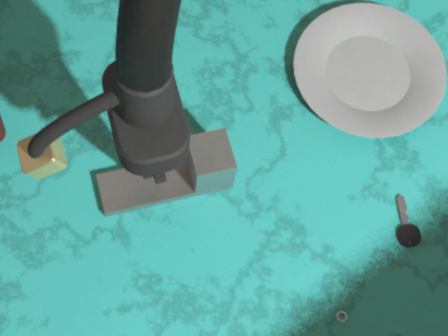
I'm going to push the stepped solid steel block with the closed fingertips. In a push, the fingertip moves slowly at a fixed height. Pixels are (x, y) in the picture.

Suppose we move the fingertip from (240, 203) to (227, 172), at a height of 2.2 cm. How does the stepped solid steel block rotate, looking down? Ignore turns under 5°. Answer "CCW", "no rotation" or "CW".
CCW
